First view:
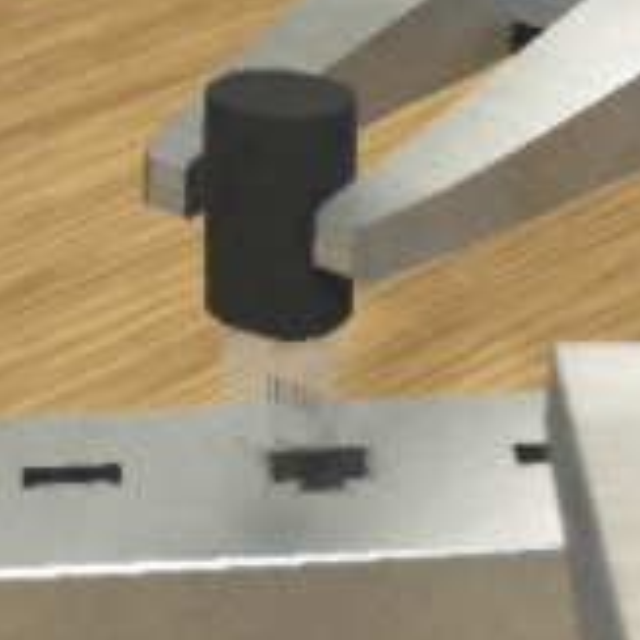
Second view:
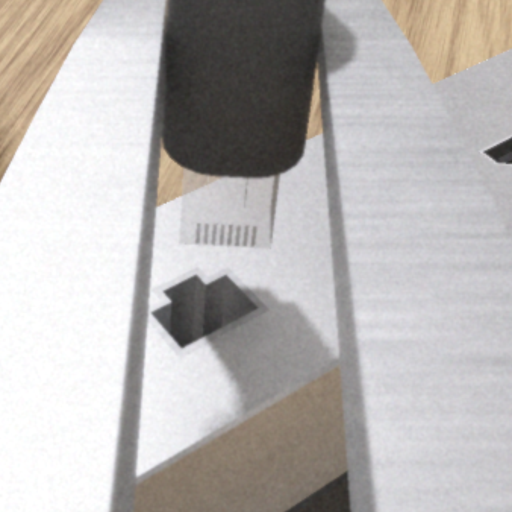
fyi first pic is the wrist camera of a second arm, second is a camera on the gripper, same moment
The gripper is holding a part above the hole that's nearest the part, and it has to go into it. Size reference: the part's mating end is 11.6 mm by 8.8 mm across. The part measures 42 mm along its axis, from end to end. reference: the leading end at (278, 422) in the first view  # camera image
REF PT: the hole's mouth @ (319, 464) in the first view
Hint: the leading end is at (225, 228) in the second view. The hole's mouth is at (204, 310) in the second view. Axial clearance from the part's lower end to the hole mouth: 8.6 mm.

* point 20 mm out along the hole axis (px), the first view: (319, 323)
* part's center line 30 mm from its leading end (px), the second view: (242, 40)
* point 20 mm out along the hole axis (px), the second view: (212, 192)
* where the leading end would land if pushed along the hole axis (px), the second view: (221, 276)
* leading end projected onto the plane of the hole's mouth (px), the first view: (279, 482)

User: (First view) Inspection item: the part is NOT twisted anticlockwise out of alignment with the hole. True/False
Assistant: True

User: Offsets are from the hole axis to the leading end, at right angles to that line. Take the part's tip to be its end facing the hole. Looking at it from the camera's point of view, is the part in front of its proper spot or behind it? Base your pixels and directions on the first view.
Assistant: front

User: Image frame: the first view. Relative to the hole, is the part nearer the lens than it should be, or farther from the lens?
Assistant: Nearer

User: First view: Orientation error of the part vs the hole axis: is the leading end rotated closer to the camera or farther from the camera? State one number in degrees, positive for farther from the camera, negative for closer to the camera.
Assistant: -2

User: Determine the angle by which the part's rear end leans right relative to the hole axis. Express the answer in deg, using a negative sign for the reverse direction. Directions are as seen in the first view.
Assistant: 1

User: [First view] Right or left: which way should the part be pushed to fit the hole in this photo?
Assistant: It should be pushed to the right.

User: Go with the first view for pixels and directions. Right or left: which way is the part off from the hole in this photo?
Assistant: It's off to the left.
